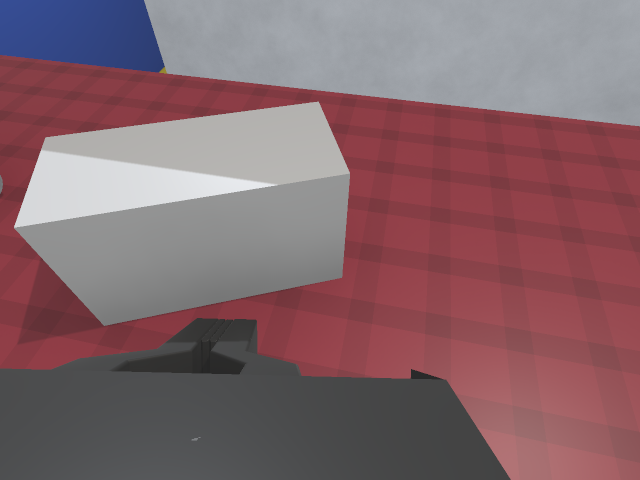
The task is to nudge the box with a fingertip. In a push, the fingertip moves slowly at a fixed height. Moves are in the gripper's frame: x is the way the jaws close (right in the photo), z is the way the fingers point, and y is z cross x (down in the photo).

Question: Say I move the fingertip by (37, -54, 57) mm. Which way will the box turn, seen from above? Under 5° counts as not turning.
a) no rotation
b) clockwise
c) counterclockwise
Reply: c

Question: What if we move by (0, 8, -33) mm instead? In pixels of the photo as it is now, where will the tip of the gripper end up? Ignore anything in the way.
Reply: (194, 435)
